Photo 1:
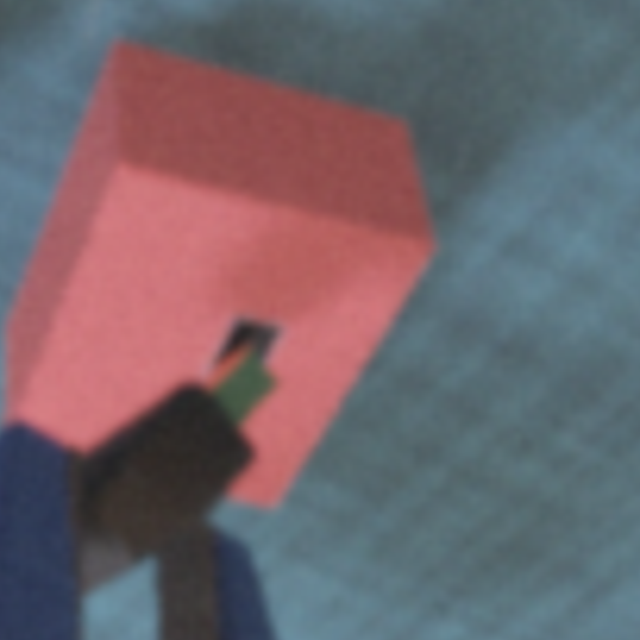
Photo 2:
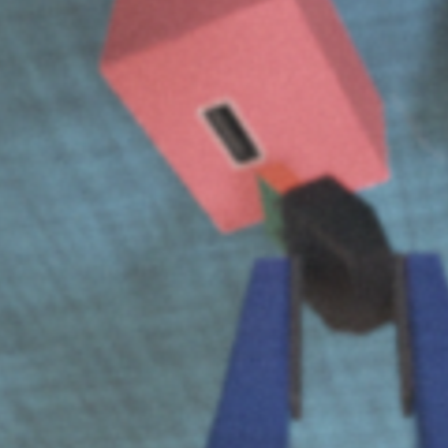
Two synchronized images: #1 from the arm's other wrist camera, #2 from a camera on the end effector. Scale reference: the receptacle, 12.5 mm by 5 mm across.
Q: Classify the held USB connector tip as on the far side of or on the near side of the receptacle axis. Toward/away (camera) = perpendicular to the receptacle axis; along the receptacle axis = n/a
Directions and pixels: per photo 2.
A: far side
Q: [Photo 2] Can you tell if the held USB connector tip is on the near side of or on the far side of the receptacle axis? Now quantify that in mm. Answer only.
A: far side, 2.9 mm
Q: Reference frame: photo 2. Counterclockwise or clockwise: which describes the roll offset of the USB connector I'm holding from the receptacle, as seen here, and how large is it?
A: Clockwise, 22°.
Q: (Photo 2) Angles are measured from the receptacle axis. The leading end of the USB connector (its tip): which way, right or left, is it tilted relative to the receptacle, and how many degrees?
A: Left, 28°
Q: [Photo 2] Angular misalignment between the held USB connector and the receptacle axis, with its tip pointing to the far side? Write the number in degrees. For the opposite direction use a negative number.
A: 17
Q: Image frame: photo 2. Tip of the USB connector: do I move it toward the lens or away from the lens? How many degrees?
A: Toward the lens, 17°
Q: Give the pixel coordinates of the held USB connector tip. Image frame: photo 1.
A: (224, 392)
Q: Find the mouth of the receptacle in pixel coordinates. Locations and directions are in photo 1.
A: (236, 366)
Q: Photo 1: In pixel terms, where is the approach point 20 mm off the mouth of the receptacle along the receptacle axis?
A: (252, 516)
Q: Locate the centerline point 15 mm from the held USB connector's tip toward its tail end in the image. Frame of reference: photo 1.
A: (147, 474)
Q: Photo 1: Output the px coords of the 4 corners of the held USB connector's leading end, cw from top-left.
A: (168, 401), (252, 343), (283, 382), (198, 438)
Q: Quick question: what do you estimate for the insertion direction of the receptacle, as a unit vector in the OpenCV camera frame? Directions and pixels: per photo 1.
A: [-0.02, -0.77, 0.64]
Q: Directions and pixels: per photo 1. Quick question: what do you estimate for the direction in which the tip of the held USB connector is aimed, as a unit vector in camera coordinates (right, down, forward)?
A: [0.49, -0.54, 0.68]
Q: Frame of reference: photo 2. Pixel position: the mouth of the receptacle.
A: (232, 134)
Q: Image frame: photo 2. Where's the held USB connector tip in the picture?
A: (272, 198)
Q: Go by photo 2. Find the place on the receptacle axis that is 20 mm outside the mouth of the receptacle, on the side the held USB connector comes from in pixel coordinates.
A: (225, 225)
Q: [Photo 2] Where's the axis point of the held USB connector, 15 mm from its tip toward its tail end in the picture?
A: (321, 243)
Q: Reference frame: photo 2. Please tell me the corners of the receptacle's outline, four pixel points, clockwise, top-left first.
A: (199, 111), (227, 100), (264, 157), (237, 166)
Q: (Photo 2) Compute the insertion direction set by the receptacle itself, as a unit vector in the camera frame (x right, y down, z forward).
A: [-0.02, -0.77, 0.64]
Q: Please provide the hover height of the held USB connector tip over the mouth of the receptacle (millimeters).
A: 10.7 mm
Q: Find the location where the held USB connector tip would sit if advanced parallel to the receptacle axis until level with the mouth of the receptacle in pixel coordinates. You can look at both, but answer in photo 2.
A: (274, 151)
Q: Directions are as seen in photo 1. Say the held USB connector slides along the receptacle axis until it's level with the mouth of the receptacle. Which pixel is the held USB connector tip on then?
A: (216, 314)
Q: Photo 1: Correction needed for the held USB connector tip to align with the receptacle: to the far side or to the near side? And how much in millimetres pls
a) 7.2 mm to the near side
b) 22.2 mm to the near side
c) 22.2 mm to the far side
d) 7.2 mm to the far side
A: d
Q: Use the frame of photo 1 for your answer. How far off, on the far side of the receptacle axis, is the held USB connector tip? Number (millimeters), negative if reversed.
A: -7.2
